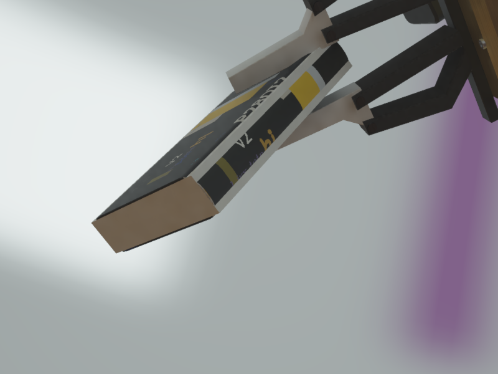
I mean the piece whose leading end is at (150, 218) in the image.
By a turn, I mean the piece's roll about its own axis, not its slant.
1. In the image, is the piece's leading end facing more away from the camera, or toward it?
toward
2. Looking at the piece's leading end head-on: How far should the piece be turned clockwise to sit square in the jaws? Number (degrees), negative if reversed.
12
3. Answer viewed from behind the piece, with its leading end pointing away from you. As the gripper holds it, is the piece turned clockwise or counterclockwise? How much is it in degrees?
12° clockwise
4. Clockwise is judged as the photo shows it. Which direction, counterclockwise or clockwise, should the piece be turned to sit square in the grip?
clockwise
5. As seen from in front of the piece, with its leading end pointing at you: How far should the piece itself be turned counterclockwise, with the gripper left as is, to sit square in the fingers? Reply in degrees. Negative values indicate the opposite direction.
-12
